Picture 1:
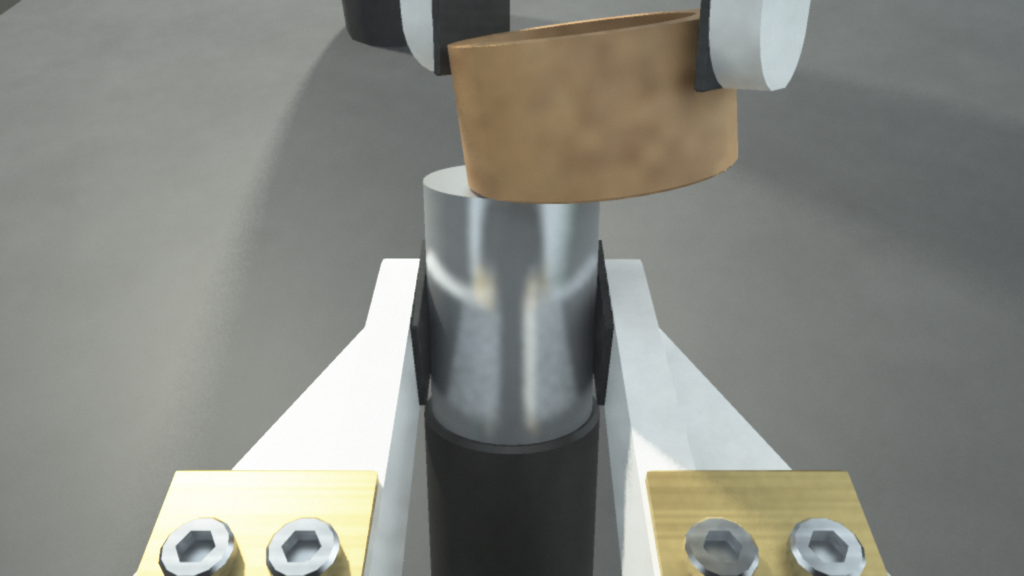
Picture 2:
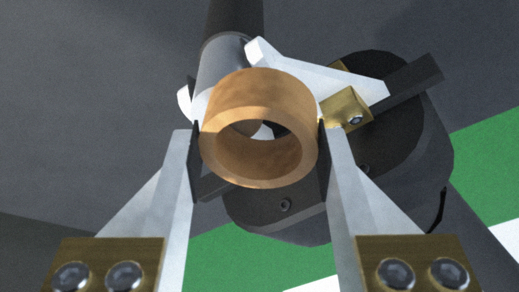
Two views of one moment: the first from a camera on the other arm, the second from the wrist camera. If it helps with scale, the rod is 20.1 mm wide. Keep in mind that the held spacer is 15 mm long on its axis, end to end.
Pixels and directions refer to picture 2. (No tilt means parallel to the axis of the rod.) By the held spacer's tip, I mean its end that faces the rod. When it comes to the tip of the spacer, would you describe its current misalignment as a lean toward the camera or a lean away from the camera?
Toward
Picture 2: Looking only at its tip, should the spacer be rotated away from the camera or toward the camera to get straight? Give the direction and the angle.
Away from the camera, 5°
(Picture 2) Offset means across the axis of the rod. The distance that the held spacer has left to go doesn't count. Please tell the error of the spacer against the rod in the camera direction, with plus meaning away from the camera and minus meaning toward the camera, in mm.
-3.5 mm
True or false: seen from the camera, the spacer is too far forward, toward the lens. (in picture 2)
True
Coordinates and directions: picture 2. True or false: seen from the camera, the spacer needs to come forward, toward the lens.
False
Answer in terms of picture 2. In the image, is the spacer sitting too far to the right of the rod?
Yes
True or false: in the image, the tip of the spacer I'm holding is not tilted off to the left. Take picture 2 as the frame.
True
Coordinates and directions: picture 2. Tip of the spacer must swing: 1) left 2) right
1
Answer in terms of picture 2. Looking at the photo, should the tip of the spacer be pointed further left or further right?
It should be pointed further left.
